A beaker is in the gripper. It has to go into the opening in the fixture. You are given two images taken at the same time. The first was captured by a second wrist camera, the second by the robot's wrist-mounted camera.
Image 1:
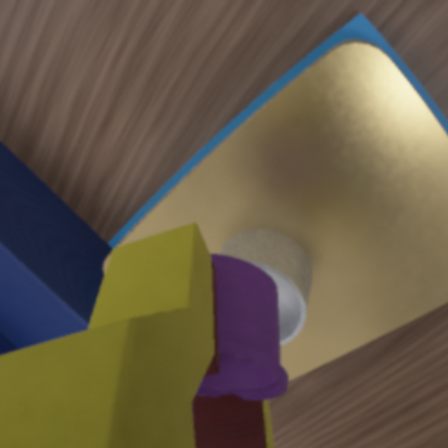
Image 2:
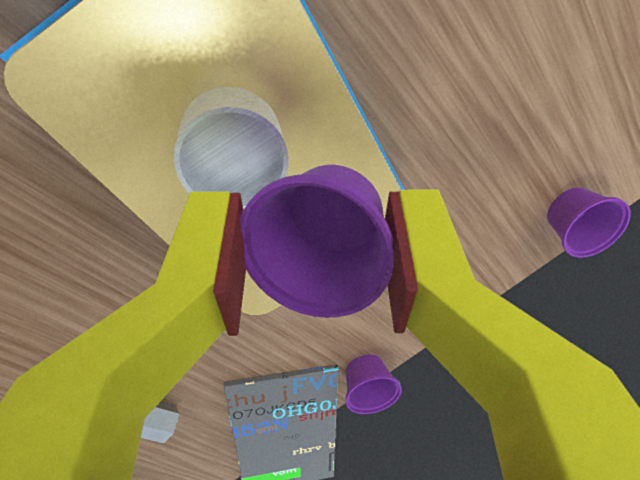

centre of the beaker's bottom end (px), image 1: (222, 284)
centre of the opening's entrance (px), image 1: (251, 308)
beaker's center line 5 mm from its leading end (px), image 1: (217, 303)
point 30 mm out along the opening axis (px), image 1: (227, 378)
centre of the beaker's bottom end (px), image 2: (334, 210)
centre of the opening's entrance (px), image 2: (233, 163)
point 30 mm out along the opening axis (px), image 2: (236, 216)
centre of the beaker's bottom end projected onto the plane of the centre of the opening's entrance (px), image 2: (316, 169)
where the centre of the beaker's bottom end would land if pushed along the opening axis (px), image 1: (245, 233)
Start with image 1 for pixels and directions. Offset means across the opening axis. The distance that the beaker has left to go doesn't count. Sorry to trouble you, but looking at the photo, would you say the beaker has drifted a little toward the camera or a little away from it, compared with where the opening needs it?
toward
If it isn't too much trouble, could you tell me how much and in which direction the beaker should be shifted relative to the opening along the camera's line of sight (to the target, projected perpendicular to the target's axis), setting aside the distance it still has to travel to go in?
23.6 mm away from the camera
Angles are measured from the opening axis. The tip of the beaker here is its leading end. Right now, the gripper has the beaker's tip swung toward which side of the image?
Left
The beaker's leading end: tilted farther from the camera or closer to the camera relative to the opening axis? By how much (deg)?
25° closer
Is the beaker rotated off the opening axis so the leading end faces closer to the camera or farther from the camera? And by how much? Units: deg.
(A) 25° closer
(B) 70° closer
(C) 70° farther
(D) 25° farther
A
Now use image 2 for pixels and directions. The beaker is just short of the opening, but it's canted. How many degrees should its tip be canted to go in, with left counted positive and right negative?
+25°
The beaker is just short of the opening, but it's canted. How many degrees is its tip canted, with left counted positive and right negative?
-25°
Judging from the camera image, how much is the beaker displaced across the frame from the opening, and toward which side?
23.9 mm toward the right
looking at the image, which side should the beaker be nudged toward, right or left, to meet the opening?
left
